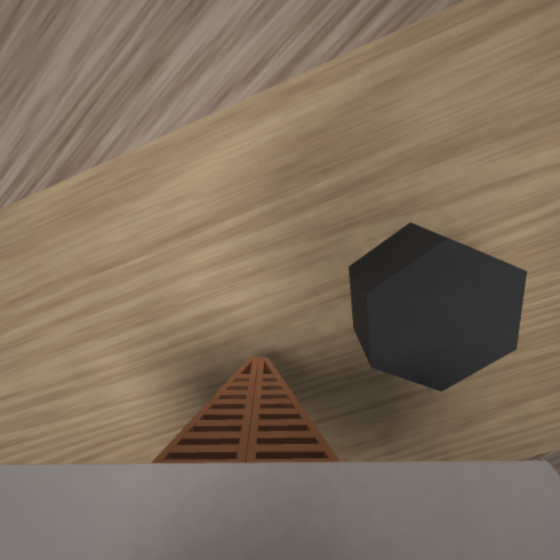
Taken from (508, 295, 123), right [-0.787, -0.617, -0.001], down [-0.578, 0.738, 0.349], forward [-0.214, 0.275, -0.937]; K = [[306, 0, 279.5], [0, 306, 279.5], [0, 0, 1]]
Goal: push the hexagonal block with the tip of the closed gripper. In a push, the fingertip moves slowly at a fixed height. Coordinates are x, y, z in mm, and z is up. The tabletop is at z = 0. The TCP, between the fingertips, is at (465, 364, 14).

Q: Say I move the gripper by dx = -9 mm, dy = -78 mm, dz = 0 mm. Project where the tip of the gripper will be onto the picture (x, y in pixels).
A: (407, 240)

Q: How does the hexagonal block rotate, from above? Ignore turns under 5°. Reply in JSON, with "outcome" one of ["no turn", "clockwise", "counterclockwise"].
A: {"outcome": "clockwise"}
